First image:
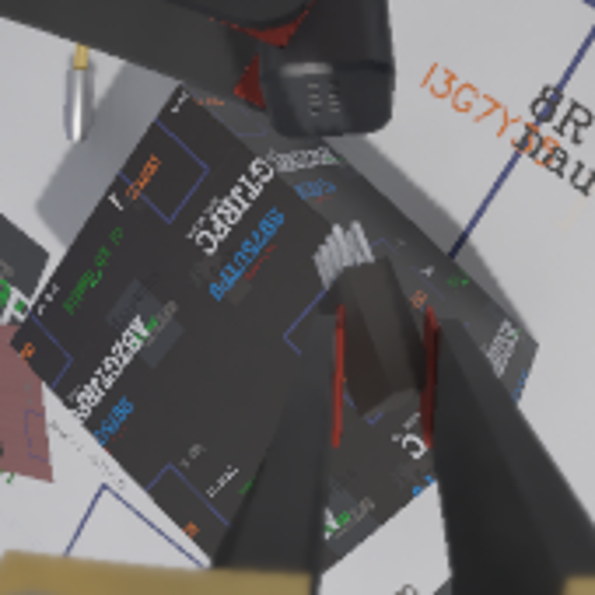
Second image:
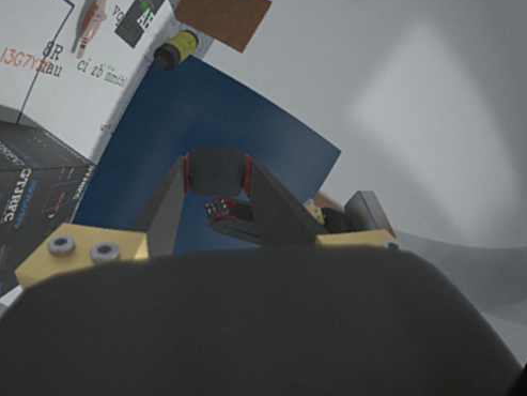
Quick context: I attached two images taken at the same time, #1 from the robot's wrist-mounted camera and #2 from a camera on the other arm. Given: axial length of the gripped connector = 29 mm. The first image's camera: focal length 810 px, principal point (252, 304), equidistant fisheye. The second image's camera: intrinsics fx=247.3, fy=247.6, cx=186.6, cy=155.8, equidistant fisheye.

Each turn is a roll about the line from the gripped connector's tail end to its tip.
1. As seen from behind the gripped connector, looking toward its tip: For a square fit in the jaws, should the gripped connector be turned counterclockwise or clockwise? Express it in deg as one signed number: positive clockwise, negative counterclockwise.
-20
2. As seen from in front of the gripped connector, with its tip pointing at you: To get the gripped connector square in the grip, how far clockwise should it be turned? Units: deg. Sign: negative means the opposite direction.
+20
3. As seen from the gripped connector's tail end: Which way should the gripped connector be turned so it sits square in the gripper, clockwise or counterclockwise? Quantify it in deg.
Counterclockwise, 20°
